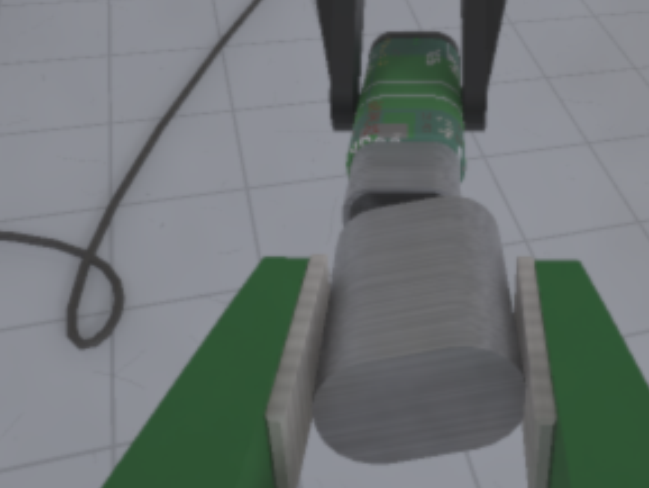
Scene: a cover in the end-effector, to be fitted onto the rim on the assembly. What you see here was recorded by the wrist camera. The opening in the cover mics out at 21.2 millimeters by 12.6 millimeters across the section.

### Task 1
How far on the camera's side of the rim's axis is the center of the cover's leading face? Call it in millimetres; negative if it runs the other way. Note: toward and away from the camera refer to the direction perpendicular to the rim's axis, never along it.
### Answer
2.4

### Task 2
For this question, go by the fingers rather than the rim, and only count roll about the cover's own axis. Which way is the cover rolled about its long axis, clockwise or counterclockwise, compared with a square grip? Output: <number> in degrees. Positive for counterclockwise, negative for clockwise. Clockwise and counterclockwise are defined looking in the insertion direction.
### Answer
11

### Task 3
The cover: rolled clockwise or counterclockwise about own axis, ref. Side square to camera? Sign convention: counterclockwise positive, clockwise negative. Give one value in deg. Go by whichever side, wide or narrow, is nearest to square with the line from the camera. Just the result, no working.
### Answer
11

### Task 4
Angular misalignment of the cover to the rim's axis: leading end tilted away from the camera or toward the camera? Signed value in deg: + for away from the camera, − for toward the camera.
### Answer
0

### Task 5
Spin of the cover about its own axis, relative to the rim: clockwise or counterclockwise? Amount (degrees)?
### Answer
counterclockwise, 11°

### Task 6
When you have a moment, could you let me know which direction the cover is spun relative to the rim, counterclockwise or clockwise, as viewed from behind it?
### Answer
Counterclockwise

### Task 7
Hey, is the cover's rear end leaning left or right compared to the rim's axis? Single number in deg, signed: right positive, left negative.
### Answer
2

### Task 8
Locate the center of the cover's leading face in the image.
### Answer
(418, 246)

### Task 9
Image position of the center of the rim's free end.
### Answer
(402, 217)

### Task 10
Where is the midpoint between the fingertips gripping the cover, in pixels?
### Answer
(422, 290)

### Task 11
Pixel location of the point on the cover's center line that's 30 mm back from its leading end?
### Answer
(420, 390)

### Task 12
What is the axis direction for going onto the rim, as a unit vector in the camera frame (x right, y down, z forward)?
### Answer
[-0.02, -0.47, 0.88]

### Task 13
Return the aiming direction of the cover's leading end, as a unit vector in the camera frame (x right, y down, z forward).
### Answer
[-0.05, -0.47, 0.88]

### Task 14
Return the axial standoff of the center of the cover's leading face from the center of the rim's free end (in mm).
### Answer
11.8 mm

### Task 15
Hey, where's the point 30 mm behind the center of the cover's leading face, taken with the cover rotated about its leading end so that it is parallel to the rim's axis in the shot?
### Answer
(412, 390)

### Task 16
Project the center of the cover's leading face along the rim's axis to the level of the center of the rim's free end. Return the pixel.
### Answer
(420, 205)

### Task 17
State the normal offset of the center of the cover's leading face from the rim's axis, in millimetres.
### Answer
3.7 mm
